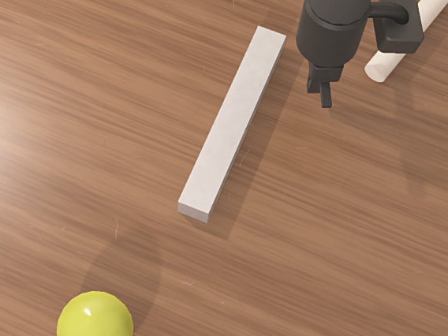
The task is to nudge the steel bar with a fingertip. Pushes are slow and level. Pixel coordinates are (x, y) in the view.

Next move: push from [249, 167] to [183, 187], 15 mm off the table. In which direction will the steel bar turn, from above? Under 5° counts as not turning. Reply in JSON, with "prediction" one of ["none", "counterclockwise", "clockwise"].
{"prediction": "clockwise"}
